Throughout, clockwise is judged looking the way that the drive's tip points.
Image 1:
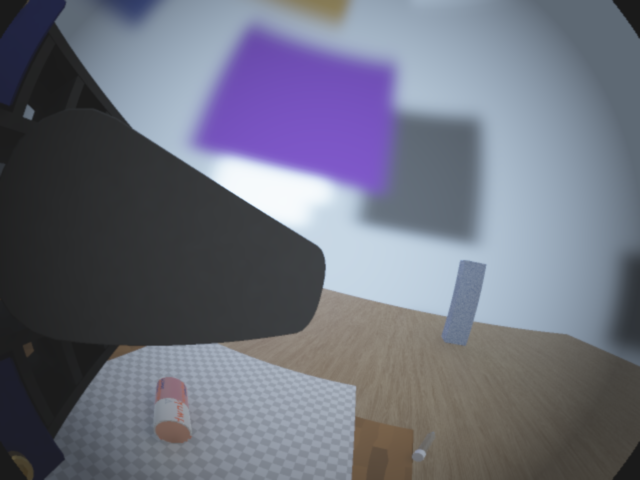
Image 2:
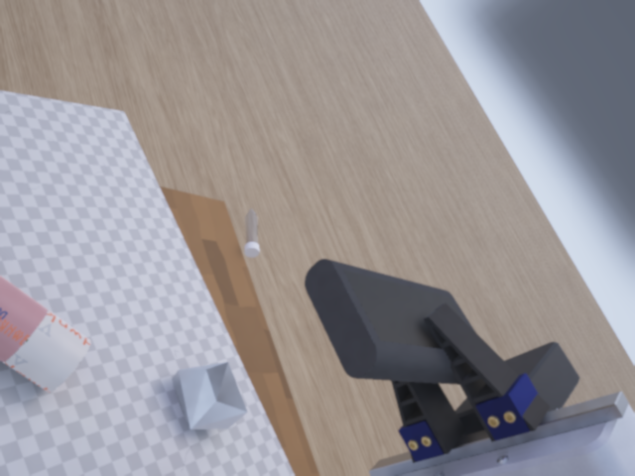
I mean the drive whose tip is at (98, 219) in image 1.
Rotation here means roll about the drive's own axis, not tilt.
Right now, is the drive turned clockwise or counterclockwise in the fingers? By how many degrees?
17° clockwise
